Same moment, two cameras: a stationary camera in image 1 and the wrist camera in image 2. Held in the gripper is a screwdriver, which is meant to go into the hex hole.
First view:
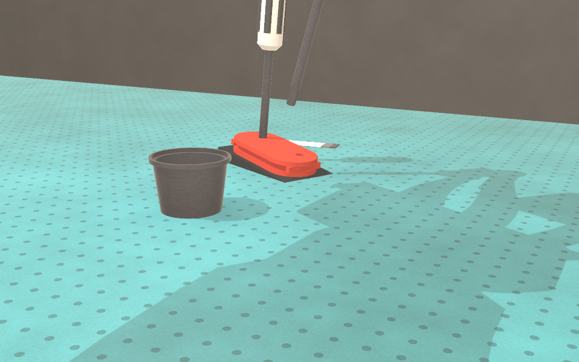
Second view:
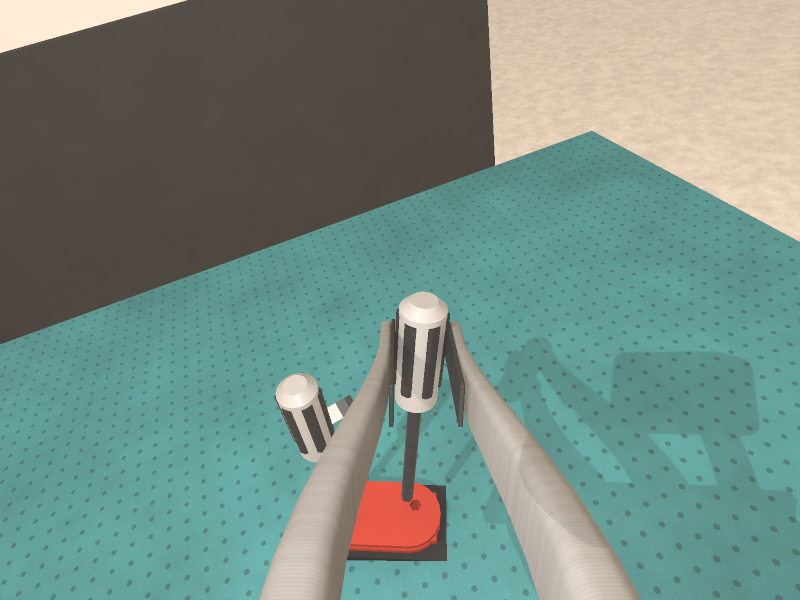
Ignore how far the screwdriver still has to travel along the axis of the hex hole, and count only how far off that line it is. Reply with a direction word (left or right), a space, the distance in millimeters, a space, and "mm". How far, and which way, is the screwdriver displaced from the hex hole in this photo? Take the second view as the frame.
left 3 mm
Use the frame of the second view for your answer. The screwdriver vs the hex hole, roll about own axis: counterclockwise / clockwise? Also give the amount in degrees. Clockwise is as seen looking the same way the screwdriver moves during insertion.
7.4 degrees clockwise
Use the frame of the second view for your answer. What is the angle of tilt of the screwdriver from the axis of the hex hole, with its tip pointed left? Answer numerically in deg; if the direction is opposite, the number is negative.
6.9
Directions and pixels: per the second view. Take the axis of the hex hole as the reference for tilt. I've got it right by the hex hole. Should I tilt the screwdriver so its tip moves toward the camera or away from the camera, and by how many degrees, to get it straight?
Tip away from the camera, 7.4°
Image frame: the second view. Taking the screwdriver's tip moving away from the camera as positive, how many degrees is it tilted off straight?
-7.4°
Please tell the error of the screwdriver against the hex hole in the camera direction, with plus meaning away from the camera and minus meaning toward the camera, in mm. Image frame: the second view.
-8 mm
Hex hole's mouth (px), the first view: (299, 154)
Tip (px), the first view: (290, 104)
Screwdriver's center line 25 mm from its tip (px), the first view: (302, 60)
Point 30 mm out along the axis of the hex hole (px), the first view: (304, 102)
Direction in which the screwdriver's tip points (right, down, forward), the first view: [-0.26, 0.91, 0.32]
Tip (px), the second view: (406, 497)
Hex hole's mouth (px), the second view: (415, 505)
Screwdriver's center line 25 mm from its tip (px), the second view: (410, 461)
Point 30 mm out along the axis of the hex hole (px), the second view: (412, 476)
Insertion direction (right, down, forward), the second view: [0.07, 0.72, 0.70]
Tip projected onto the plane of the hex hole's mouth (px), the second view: (410, 523)
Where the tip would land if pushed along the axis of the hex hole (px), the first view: (286, 155)
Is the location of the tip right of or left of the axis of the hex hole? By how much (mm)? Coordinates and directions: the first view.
8 mm left
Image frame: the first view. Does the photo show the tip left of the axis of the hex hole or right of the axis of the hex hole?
Left
